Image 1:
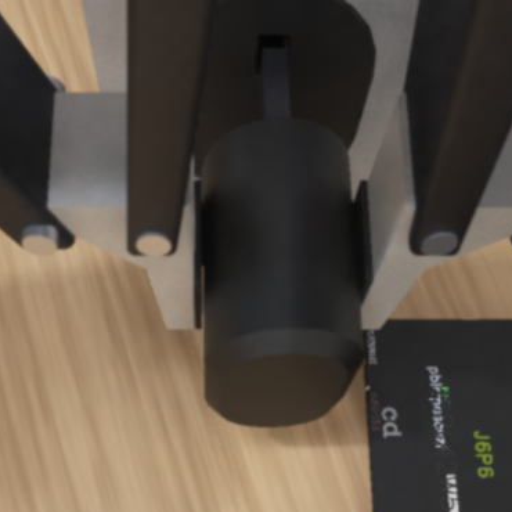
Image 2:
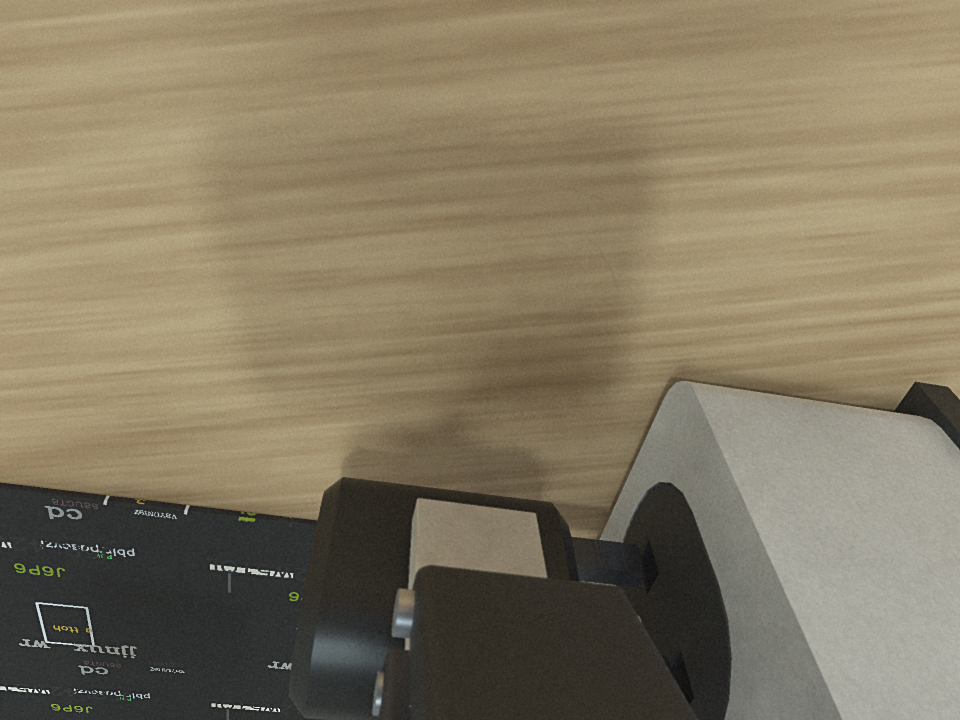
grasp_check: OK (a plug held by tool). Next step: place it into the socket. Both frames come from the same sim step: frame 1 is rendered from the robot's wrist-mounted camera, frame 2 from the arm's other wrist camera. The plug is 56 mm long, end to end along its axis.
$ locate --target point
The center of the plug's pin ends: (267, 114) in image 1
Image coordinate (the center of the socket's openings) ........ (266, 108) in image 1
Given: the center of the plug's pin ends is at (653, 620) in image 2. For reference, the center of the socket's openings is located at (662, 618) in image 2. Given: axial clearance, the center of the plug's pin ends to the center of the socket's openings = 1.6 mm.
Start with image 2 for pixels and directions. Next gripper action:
It's lined up and straight, so guide it straight in.
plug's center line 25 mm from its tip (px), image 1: (272, 231)
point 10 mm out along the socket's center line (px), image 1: (268, 153)
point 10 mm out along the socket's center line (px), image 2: (605, 613)
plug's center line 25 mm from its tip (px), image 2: (506, 605)
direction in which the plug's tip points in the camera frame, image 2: [0.98, 0.14, 0.14]
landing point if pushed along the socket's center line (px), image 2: (662, 620)
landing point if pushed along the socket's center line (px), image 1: (266, 107)
